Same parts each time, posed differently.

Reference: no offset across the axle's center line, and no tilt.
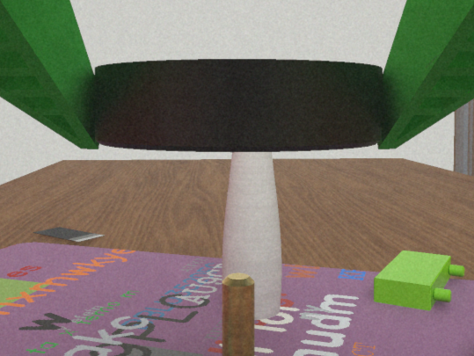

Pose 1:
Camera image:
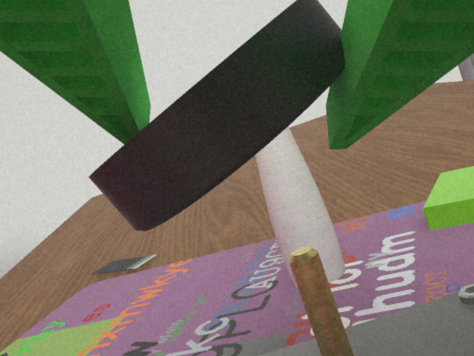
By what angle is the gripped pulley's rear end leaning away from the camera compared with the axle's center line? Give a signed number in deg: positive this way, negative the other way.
-2

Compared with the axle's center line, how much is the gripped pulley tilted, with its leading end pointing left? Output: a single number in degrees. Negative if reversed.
-21

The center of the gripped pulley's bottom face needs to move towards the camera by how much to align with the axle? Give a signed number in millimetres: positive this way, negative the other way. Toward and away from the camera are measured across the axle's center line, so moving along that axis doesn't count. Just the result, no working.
-4.4

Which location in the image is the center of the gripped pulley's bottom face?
(245, 138)

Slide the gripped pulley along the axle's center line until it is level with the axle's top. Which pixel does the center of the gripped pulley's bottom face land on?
(288, 262)
